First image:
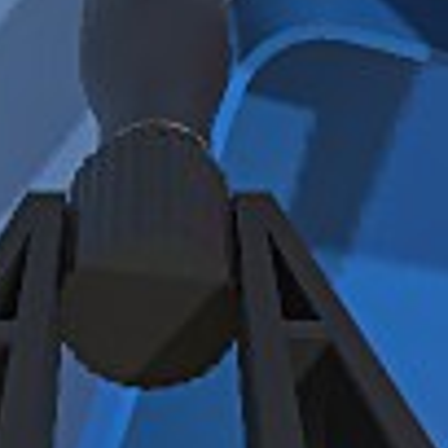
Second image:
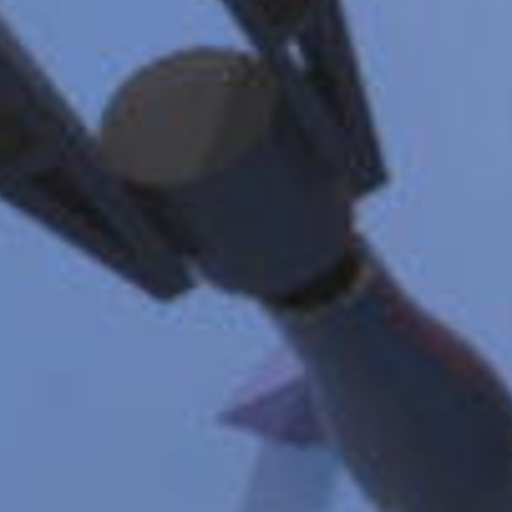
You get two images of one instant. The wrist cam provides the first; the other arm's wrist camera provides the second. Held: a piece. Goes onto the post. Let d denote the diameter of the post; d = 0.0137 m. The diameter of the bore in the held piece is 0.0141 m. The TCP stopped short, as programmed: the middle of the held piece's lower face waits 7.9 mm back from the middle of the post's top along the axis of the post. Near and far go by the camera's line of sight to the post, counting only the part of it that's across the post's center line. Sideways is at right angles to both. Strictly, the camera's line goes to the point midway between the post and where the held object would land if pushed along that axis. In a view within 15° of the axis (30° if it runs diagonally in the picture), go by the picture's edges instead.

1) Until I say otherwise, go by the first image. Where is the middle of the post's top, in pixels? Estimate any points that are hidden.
[156, 174]
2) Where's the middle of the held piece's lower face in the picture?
[149, 204]
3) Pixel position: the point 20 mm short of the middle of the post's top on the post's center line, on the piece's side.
[157, 266]
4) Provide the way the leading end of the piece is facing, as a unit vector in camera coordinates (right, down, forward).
[0.00, -0.42, 0.91]
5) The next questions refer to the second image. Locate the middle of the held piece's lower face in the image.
[273, 229]
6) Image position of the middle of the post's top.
[310, 268]
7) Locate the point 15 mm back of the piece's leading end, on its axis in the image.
[215, 150]
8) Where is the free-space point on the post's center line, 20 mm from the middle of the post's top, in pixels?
[235, 165]
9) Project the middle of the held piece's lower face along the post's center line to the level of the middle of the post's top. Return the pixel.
[302, 268]
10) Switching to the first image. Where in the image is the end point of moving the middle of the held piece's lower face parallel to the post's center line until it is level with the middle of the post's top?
[149, 170]
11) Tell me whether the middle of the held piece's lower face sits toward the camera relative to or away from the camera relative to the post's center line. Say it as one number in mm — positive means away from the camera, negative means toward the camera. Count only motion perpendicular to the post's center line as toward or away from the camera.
-0.5
